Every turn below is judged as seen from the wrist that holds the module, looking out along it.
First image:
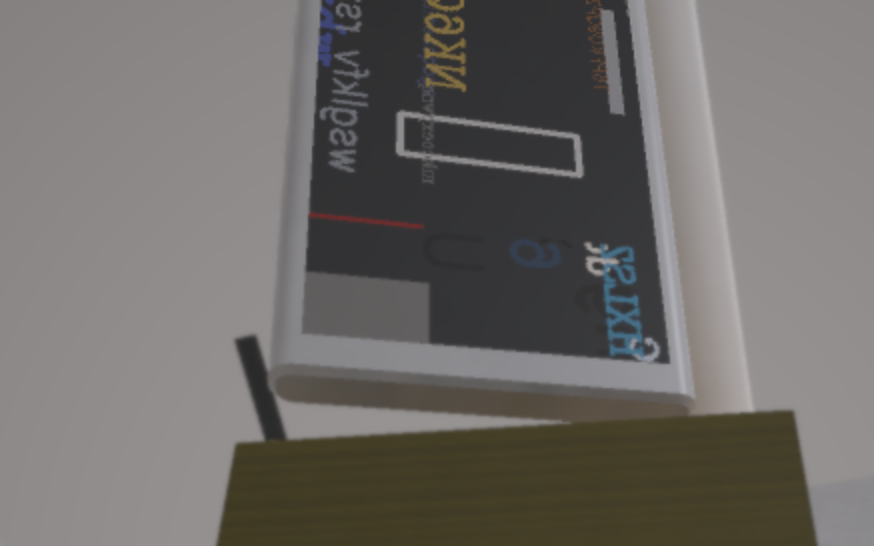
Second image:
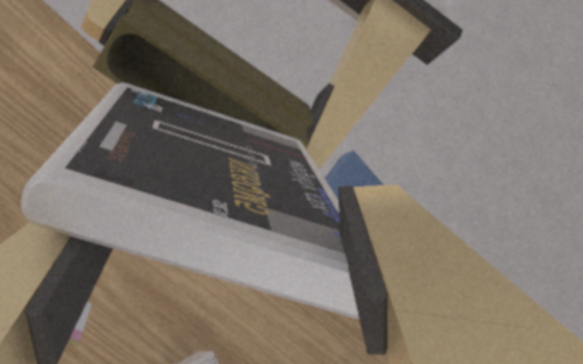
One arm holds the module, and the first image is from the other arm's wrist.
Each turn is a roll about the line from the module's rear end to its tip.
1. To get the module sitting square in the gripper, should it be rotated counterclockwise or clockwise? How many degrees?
23 deg counterclockwise
